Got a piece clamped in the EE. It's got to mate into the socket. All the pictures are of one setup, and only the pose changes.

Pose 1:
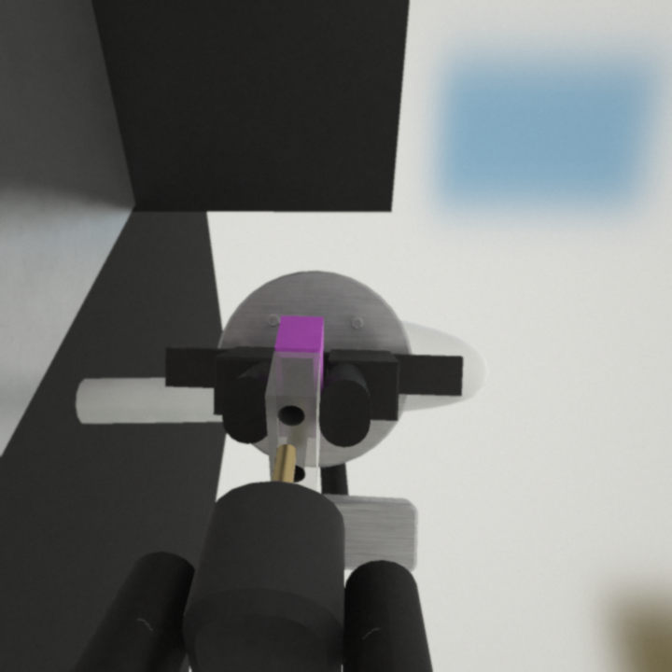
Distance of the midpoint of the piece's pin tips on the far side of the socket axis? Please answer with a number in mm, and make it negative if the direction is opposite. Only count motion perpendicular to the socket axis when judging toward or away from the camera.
0.0
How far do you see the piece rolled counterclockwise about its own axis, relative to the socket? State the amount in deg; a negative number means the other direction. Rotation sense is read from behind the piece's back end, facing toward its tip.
0
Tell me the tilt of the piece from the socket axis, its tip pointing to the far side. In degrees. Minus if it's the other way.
0
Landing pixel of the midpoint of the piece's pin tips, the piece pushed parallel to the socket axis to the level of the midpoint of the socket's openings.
[292, 445]

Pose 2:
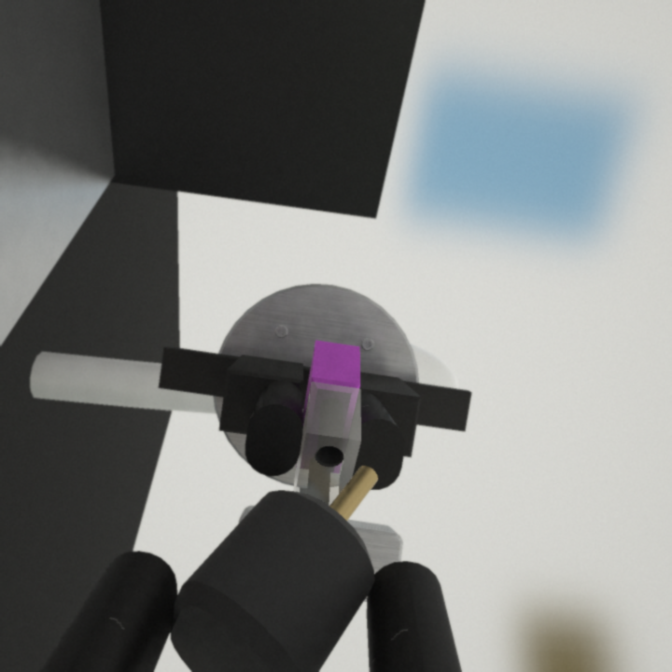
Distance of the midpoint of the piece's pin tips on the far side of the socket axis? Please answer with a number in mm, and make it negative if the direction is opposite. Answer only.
-2.4
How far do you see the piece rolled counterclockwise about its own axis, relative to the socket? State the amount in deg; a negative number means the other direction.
-14
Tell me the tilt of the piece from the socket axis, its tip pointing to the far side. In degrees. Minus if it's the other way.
-4
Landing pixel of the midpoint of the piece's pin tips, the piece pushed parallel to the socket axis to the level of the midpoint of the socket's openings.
[353, 480]

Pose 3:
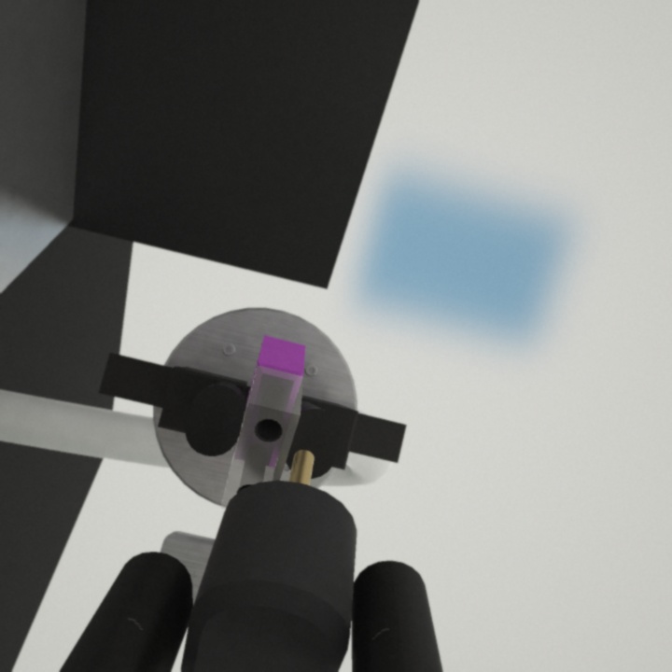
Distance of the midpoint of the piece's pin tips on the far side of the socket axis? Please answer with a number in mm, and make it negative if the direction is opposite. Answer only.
1.8
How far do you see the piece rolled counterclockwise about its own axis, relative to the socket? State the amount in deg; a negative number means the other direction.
3
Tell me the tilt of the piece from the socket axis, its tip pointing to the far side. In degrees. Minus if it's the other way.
-5
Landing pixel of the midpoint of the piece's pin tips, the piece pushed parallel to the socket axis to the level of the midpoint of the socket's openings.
[296, 473]

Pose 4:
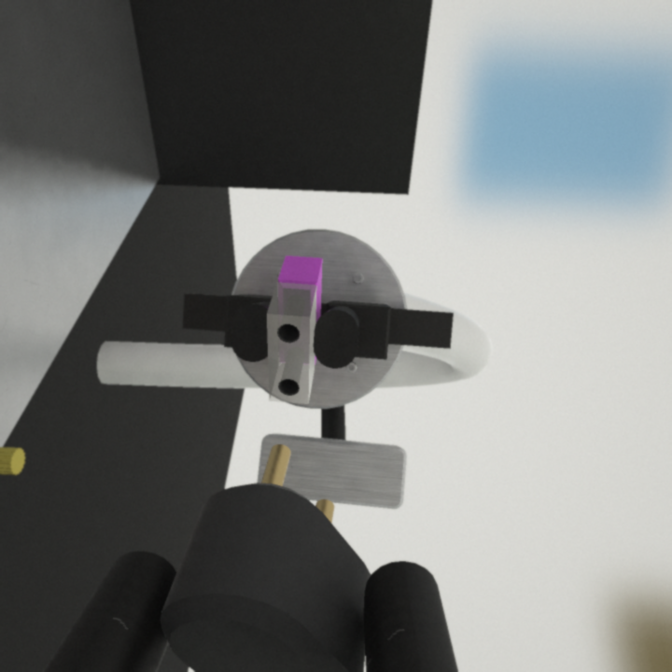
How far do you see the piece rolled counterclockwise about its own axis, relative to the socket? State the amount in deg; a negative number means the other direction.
32
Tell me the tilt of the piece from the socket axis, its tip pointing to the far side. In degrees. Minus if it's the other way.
-2
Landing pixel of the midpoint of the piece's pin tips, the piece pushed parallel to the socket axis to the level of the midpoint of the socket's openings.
[321, 365]

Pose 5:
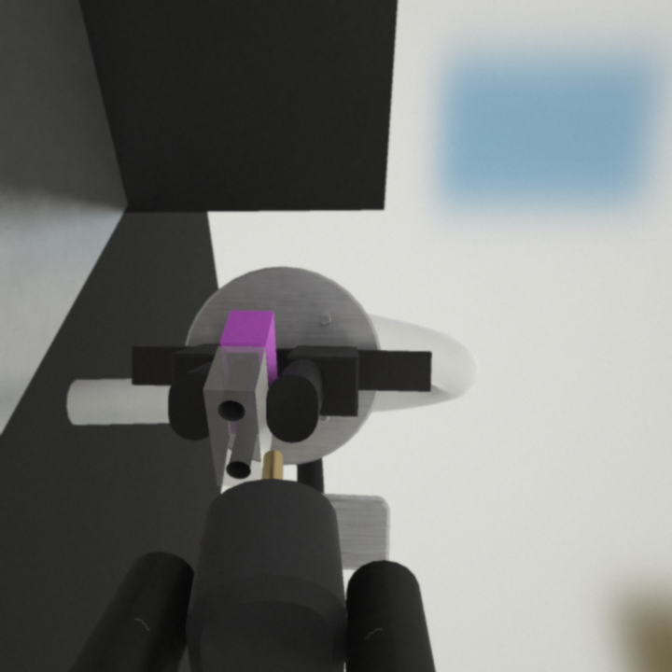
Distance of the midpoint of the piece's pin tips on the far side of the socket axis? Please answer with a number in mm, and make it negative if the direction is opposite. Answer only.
2.7
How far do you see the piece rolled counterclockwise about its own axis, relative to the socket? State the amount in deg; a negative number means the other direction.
-2
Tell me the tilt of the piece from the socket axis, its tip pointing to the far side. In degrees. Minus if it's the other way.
6
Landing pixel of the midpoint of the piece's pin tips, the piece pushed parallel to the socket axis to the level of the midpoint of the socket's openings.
[278, 457]
